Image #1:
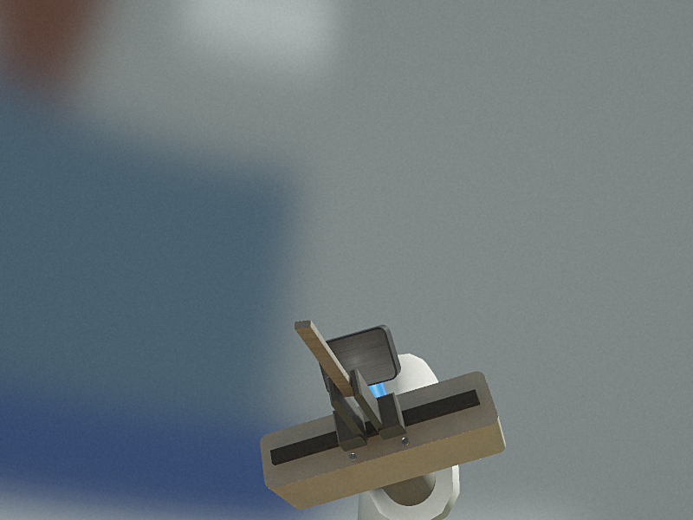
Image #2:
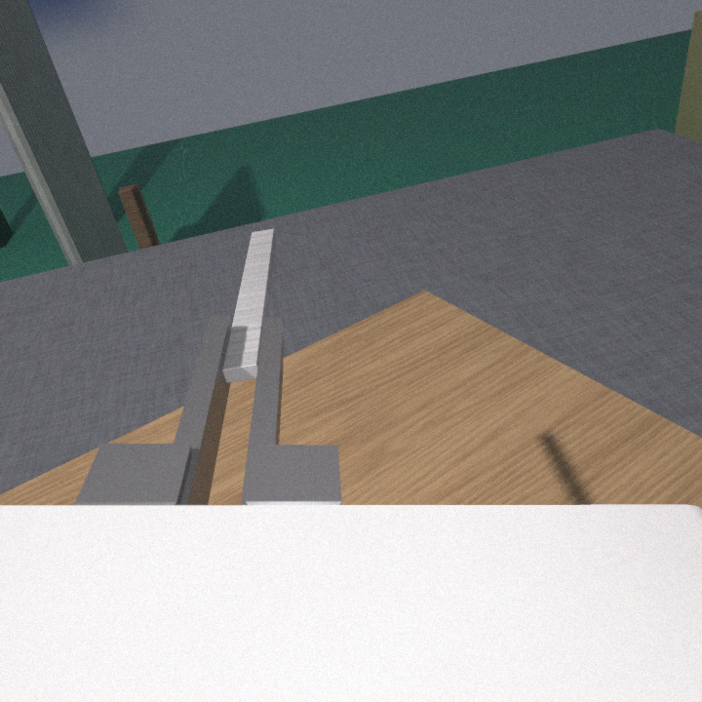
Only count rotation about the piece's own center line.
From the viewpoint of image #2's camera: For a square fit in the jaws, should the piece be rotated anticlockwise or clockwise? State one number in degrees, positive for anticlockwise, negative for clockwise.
-13
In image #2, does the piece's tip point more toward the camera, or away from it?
away
